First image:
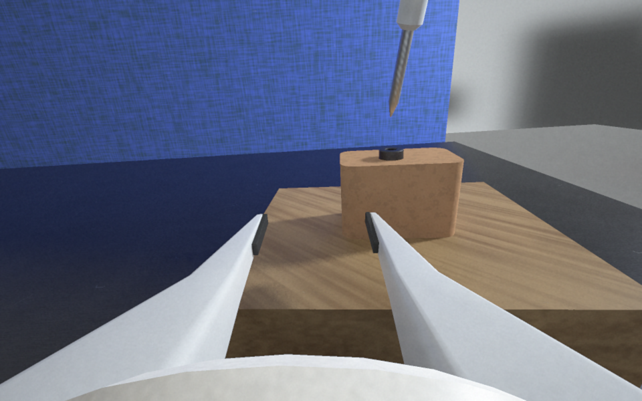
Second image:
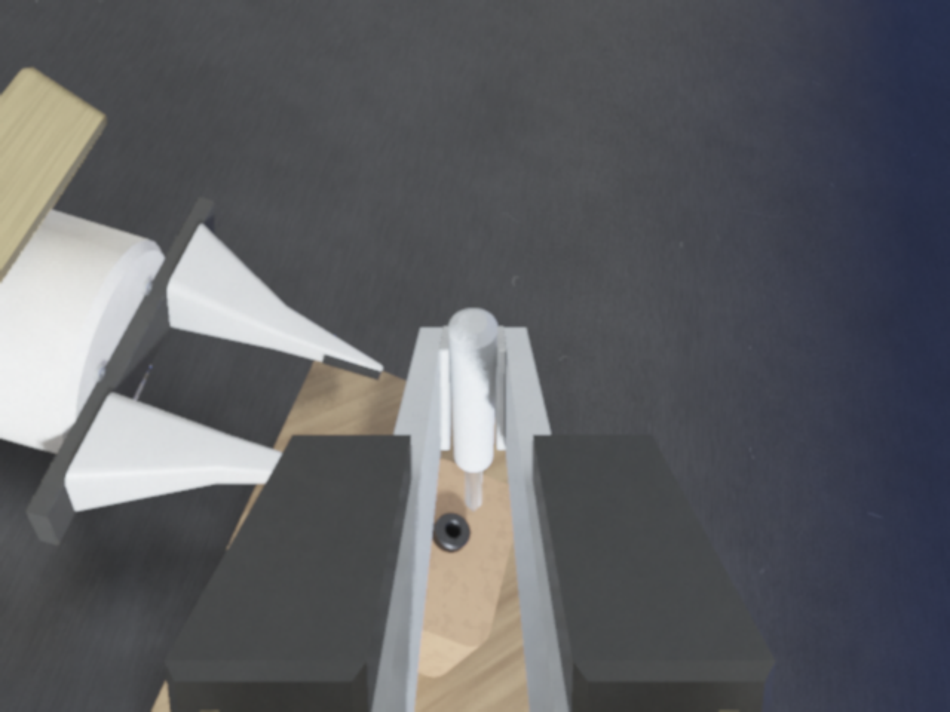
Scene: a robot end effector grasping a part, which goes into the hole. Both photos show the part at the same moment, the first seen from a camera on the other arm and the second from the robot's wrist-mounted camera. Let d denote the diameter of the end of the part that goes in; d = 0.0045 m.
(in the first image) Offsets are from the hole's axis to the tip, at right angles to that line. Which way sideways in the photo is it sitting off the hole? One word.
left
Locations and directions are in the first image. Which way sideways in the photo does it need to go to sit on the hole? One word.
right
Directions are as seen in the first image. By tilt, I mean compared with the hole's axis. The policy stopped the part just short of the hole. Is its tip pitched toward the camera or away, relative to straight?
Its tip is pitched away from the camera.
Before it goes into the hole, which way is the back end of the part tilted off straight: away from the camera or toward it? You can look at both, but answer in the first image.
The back end is tilted 17° toward the camera.
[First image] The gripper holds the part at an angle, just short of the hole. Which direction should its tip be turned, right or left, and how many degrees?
Right, 9 degrees
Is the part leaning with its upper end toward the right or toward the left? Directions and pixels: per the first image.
Its upper end is leaning toward the right.
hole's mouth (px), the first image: [391, 149]
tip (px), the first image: [390, 116]
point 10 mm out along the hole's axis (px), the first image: [391, 126]
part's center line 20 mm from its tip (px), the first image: [400, 69]
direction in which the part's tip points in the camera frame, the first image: [-0.04, 0.77, 0.64]
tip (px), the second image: [473, 510]
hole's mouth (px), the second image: [453, 529]
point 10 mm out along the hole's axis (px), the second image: [464, 516]
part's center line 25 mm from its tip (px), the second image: [473, 472]
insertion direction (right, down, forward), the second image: [-0.33, 0.53, 0.78]
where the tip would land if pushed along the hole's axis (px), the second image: [457, 529]
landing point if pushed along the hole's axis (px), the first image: [389, 148]
